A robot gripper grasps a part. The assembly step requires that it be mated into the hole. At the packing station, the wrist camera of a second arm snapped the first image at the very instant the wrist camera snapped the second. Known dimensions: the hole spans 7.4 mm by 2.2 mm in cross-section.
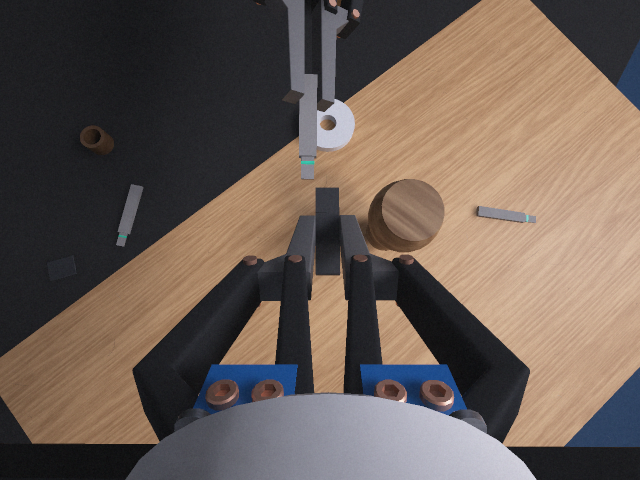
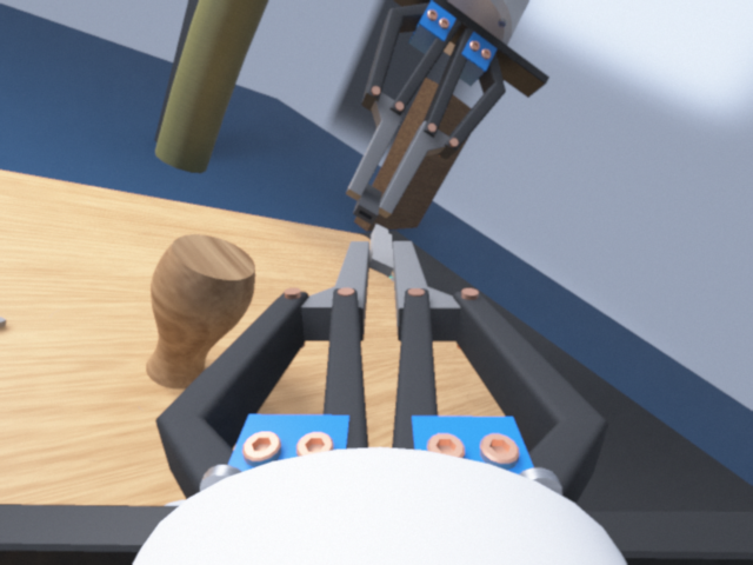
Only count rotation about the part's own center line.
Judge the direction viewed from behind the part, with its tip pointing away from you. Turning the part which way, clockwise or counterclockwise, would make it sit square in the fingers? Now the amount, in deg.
26 degrees counterclockwise
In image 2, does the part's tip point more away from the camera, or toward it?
away
